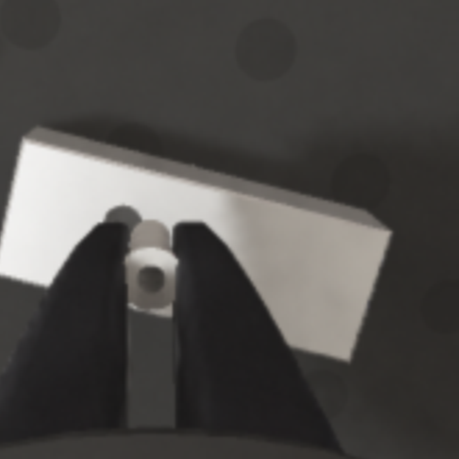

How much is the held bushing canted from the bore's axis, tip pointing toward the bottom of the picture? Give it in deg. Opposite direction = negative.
0
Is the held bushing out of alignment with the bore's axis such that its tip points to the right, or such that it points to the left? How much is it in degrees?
0°
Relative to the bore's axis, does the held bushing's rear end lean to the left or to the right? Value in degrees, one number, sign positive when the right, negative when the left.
0
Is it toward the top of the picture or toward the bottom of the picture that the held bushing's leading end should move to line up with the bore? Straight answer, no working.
down
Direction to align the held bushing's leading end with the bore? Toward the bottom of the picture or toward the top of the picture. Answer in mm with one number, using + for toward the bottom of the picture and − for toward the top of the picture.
3.2
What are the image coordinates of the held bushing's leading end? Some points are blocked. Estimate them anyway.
(150, 239)
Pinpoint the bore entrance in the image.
(123, 225)
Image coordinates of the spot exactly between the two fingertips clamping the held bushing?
(150, 245)
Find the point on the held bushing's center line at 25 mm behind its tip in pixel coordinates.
(151, 277)
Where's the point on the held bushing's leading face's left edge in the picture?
(130, 239)
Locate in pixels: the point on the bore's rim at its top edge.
(122, 205)
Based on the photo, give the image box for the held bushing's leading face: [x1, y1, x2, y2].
[131, 219, 170, 258]
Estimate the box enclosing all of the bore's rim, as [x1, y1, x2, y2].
[102, 205, 143, 244]
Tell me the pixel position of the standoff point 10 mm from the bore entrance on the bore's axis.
(121, 235)
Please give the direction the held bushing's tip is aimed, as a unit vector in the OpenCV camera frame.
[0.01, -0.25, 0.97]
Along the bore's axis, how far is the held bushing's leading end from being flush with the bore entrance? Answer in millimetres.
Can't tell exactly from nearly end-on: roughly 17 to 36 mm. A side view would settle it.
